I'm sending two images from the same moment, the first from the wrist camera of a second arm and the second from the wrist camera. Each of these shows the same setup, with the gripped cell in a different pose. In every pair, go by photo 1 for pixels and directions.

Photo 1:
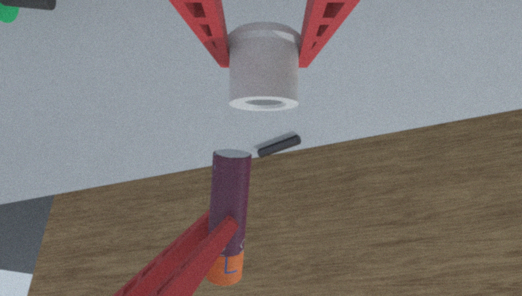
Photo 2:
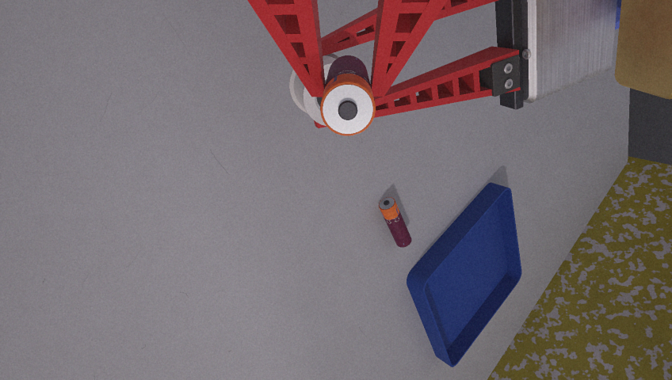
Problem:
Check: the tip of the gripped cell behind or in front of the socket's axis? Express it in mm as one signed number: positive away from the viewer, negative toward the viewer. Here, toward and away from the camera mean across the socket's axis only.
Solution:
-2
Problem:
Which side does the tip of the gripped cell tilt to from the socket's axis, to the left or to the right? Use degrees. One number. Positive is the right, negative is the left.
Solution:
4
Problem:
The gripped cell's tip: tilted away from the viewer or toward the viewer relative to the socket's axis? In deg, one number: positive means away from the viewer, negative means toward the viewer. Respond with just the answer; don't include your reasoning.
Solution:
-17

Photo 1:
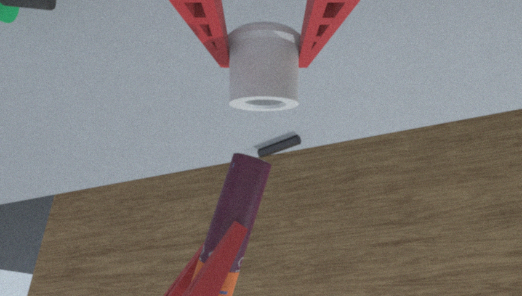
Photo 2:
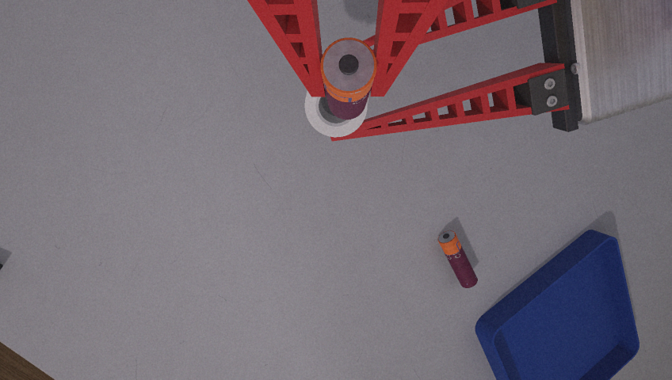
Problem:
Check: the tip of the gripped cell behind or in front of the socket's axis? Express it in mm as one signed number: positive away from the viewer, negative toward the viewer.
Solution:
-6
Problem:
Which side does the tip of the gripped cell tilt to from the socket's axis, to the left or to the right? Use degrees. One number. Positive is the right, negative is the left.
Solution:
17
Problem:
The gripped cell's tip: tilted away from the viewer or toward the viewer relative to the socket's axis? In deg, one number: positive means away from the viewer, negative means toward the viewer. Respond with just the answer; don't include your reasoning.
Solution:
5
